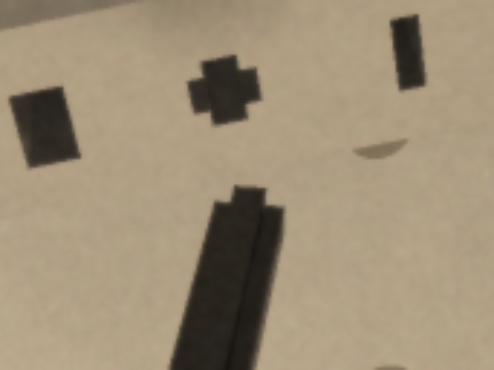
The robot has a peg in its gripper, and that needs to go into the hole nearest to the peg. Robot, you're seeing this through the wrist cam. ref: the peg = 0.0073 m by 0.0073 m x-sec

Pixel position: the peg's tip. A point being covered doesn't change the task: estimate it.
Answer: x=249, y=216
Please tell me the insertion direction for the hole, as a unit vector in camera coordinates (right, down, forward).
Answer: [-0.02, -0.61, 0.79]
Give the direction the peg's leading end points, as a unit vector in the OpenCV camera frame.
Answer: [0.17, -0.64, 0.75]
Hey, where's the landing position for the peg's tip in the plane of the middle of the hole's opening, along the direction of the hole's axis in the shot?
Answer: x=232, y=89
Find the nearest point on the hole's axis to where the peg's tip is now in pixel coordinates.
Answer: x=240, y=218
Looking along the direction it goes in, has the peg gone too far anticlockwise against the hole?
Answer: No
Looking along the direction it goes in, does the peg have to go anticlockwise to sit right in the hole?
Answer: Yes
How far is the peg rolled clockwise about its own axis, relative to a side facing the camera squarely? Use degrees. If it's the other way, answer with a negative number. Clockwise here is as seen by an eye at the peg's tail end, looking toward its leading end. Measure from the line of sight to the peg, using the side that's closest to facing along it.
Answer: -10
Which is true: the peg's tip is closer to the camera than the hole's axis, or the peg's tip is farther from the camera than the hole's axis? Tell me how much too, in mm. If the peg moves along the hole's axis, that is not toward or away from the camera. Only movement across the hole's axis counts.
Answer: 0 mm
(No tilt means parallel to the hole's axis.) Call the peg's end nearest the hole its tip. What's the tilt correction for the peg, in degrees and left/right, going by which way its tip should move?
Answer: 11° left
